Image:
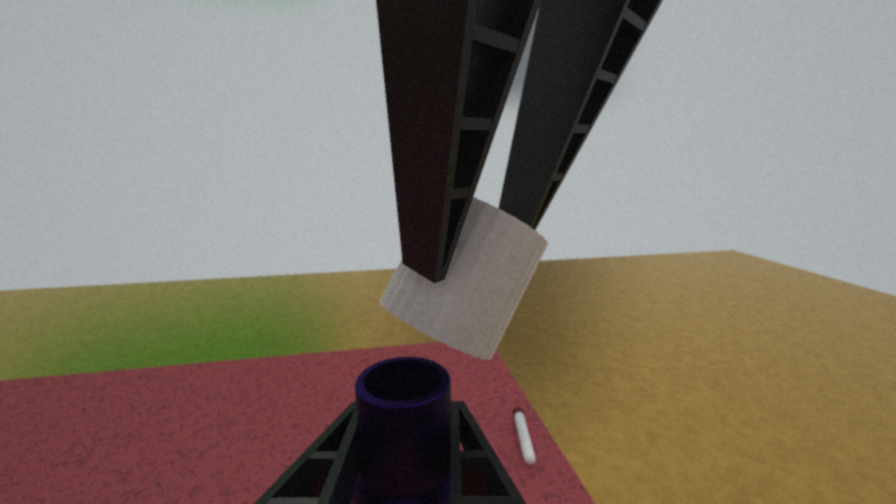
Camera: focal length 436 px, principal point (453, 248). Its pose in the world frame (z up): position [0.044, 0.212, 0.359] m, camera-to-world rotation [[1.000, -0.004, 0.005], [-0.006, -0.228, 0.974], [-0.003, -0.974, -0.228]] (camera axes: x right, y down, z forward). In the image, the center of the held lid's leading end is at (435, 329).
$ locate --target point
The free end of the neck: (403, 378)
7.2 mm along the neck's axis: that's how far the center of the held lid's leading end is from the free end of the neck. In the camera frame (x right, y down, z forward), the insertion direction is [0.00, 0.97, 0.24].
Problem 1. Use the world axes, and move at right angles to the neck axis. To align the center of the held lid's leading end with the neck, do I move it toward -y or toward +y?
-y
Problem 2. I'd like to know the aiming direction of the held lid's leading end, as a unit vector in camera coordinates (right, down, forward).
[-0.45, 0.89, -0.06]
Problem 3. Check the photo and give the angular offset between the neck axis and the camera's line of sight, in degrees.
60
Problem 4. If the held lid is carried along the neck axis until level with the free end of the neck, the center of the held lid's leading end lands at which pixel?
(435, 359)
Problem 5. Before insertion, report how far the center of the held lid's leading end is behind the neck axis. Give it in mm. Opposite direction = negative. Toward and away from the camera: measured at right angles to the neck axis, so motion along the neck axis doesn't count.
7.1
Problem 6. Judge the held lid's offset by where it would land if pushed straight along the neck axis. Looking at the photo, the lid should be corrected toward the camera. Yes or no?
Yes
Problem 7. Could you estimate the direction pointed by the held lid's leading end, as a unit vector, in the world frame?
[-0.46, -0.26, -0.85]
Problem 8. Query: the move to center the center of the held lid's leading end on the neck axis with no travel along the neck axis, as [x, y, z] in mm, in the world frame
[-6.3, -7.6, -0.1]
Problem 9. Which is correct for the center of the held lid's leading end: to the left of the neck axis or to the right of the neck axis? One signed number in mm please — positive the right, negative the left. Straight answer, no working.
6.9
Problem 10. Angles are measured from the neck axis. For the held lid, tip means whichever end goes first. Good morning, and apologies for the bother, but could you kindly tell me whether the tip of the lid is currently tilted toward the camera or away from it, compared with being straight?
Toward
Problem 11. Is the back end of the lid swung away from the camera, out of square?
Yes
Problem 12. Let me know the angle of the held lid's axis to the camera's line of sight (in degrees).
83
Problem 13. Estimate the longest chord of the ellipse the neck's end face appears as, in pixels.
96
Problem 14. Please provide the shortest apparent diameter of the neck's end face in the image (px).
50
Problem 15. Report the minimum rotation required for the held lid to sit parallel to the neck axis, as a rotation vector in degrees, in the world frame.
[16, -28, 0]
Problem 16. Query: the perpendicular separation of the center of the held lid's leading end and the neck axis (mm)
9.9
